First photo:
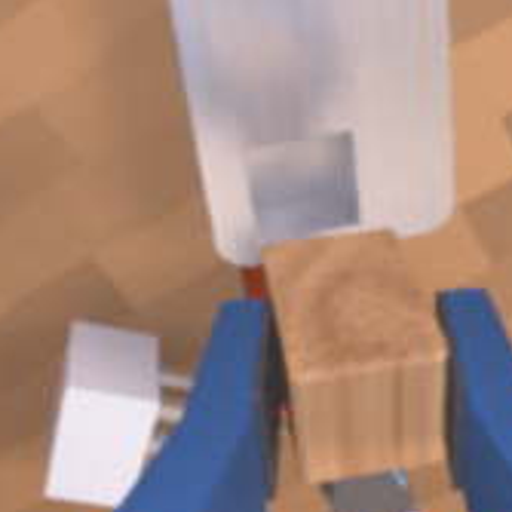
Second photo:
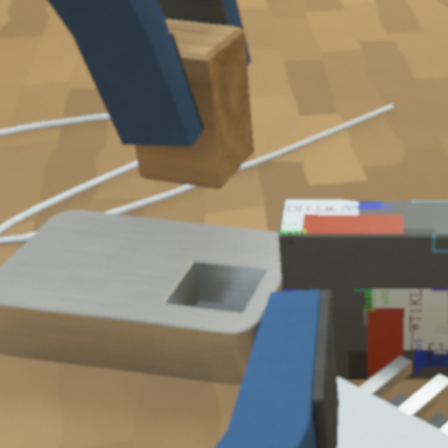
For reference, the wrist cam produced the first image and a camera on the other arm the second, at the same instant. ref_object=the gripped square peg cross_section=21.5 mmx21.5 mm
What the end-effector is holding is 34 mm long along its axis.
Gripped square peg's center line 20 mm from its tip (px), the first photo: [352, 361]
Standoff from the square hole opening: 36.8 mm
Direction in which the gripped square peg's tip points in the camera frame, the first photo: [-0.25, -0.58, 0.77]
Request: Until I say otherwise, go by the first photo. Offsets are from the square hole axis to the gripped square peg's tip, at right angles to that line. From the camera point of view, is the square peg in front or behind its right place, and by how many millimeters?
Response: In front, 0.8 mm
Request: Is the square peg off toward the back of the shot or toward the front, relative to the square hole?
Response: Toward the front
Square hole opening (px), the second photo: [217, 285]
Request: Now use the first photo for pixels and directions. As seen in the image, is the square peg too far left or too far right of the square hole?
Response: Too far left
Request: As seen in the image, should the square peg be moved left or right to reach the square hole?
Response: Right
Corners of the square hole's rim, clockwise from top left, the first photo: [243, 151], [350, 132], [359, 224], [259, 243]
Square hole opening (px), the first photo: [303, 188]
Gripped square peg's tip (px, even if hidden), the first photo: [329, 287]
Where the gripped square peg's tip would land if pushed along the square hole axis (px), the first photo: [297, 187]
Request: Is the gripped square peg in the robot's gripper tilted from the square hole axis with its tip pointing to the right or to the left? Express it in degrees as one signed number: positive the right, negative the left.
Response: 0.0
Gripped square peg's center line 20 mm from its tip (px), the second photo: [190, 93]
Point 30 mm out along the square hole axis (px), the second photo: [205, 189]
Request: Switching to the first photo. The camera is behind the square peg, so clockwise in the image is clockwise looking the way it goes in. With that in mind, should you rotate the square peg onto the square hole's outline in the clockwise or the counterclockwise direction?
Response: Rotate it in the counterclockwise direction.
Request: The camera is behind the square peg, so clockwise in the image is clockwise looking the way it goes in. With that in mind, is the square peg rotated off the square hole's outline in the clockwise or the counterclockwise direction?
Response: It's rotated off in the clockwise direction.
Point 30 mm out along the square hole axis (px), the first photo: [329, 267]
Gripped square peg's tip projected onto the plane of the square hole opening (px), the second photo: [213, 287]
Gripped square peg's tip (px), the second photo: [199, 167]
